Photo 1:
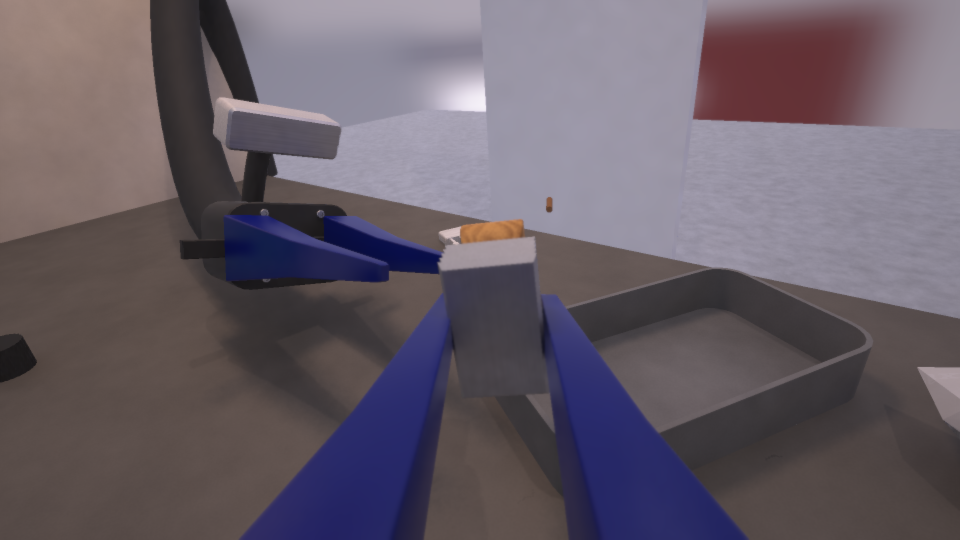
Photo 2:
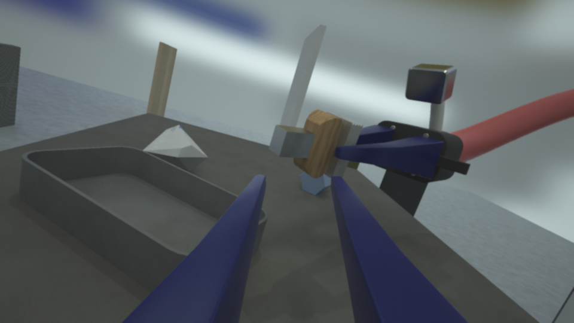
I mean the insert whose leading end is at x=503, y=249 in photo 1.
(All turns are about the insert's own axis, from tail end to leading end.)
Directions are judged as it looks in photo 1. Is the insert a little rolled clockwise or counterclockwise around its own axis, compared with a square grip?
Counterclockwise
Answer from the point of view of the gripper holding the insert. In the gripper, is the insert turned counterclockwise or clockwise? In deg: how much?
Counterclockwise, 7°
